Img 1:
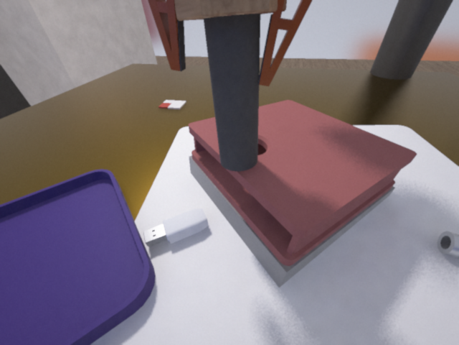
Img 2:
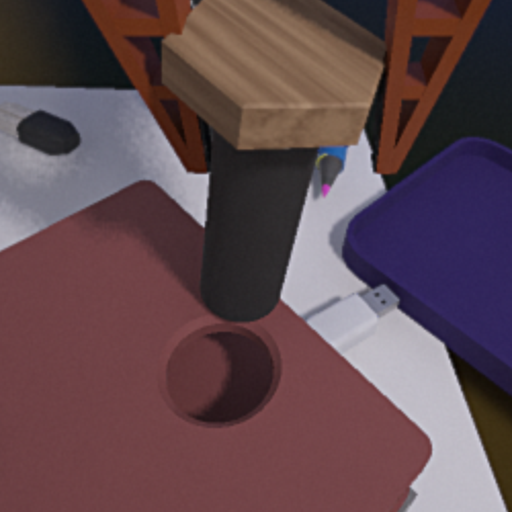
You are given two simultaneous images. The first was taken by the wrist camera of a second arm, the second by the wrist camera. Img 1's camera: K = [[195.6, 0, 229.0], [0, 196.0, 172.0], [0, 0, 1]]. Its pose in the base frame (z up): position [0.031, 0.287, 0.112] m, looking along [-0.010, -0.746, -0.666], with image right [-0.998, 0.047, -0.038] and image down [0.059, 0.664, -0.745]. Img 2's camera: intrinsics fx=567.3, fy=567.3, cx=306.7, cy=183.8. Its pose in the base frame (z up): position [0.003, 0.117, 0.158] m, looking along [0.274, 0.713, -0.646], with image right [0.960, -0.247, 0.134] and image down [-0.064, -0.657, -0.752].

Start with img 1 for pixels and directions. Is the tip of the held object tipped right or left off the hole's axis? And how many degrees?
6 degrees right

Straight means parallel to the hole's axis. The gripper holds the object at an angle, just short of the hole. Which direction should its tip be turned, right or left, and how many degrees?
Left, 6 degrees

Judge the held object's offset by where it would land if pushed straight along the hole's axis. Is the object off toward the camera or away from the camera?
toward the camera

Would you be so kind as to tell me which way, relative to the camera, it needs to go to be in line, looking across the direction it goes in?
Away from the camera

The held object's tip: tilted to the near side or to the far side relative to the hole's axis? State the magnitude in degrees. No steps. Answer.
1 degree to the near side
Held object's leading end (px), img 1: (238, 160)
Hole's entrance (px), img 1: (248, 143)
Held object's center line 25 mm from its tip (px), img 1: (236, 115)
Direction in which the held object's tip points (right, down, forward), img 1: [0.07, 0.79, 0.60]
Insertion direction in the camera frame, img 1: [-0.03, 0.77, 0.63]
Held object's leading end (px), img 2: (241, 286)
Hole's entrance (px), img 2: (220, 366)
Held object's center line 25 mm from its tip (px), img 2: (252, 220)
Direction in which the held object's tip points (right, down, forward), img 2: [-0.18, 0.70, 0.69]
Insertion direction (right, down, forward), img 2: [-0.08, 0.72, 0.69]
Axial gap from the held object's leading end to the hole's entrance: 1.2 mm
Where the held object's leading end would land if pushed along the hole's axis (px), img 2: (241, 289)
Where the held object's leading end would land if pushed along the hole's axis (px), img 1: (238, 161)
